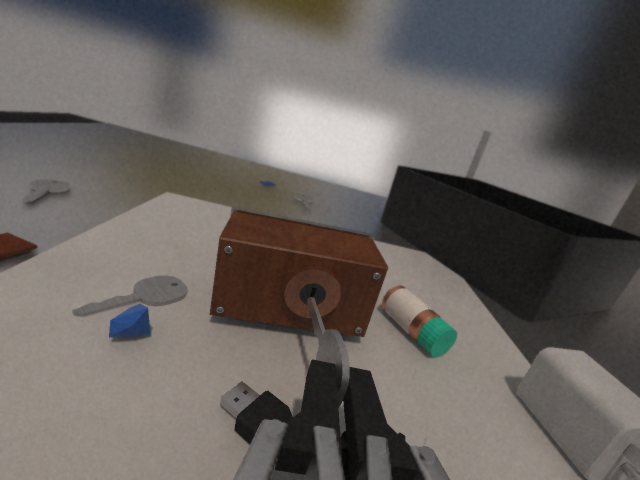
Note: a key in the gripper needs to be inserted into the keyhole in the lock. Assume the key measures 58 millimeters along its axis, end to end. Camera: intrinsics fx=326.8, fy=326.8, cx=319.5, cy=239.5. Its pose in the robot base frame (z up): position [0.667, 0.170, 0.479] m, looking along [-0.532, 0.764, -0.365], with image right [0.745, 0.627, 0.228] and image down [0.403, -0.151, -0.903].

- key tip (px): [309, 300]
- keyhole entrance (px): [312, 294]
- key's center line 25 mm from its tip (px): [320, 333]
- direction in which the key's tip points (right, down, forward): [-0.22, -0.46, 0.86]
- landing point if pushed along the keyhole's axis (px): [309, 295]
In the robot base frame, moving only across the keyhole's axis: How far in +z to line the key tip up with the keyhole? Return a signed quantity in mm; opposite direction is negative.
+0.9
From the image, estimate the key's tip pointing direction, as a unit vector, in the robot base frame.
[-0.81, 0.59, 0.05]
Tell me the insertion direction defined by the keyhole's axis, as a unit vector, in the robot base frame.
[-0.70, 0.72, 0.00]
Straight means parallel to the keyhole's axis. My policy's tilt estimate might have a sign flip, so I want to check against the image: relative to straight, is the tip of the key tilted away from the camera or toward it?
The tip is tilted toward the camera.
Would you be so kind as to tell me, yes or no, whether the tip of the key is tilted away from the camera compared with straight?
No
